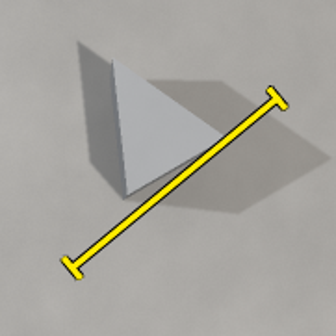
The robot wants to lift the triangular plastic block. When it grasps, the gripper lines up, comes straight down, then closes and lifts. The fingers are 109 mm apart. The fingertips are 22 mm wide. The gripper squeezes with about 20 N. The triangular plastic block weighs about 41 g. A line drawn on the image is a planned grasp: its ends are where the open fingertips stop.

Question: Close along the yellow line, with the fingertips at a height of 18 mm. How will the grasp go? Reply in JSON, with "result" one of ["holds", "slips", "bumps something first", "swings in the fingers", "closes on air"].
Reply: {"result": "holds"}
